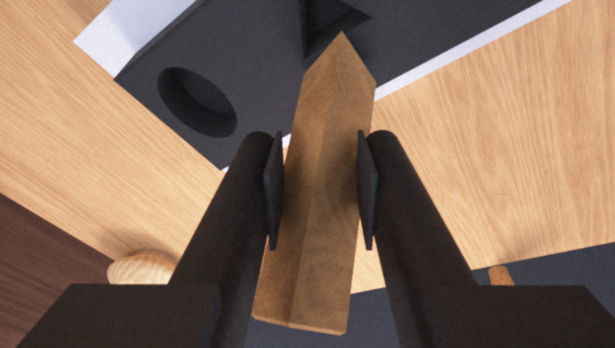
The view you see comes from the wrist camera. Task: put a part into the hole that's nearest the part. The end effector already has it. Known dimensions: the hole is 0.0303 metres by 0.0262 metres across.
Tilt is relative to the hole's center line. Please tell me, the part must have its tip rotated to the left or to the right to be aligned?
To the left.

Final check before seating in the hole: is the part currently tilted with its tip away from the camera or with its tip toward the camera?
It is tilted with its tip 22° toward the camera.

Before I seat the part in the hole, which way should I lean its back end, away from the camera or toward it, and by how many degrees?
Toward the camera, by 22 degrees.

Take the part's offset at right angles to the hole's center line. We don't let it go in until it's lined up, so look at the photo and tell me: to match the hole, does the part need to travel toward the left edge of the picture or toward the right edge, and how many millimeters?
Toward the left edge, 6.8 mm

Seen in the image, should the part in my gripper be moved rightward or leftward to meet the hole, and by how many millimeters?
Leftward, 6.8 mm

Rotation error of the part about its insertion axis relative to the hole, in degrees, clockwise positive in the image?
+35

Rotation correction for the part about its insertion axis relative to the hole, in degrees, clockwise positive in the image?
-35

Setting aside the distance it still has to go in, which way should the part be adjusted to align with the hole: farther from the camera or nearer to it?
Nearer

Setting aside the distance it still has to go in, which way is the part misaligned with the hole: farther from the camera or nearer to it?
Farther
